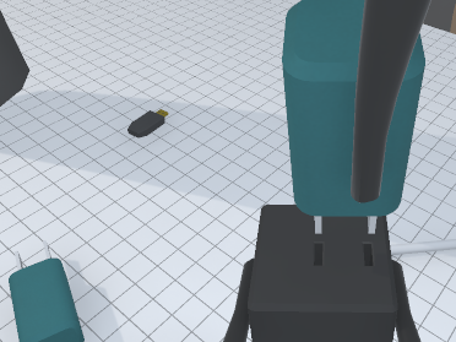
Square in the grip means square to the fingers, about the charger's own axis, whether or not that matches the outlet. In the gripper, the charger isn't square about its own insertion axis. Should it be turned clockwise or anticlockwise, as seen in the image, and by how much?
anticlockwise, 17°
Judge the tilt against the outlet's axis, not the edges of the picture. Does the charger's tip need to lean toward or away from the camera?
It needs to lean toward the camera.
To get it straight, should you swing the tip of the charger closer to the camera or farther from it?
closer
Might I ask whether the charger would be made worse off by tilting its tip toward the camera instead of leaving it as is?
No
